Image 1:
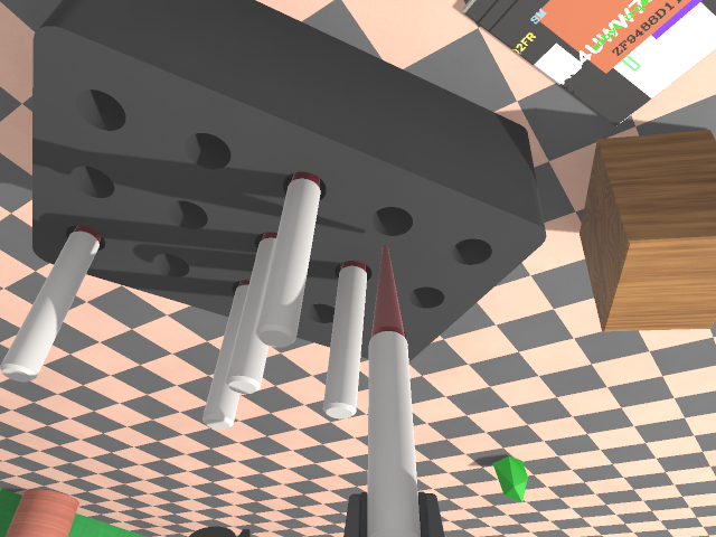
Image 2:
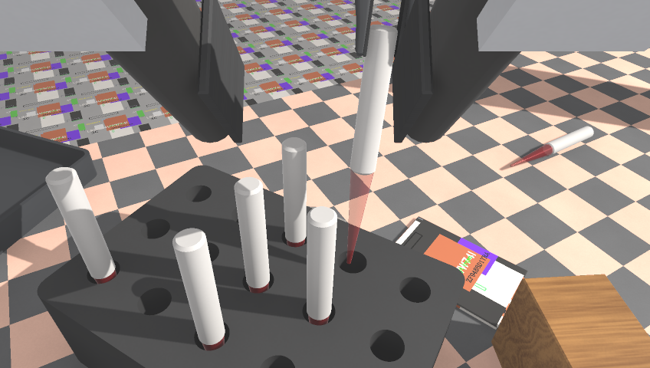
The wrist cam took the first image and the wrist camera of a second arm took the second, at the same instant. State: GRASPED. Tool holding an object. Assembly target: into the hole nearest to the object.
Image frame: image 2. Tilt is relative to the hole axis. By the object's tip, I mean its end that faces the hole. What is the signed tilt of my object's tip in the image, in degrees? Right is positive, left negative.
-2°

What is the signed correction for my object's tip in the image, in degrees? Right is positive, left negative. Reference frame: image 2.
2°

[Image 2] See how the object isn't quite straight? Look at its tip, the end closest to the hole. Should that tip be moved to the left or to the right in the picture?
Right

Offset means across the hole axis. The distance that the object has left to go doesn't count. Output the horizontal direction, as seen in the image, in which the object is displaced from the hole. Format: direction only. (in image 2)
left

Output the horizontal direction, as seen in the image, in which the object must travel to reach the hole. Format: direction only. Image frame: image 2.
right

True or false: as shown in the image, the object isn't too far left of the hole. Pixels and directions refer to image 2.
False

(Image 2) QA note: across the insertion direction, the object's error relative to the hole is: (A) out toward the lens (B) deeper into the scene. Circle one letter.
A

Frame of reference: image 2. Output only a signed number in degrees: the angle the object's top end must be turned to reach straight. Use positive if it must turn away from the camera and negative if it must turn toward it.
-14
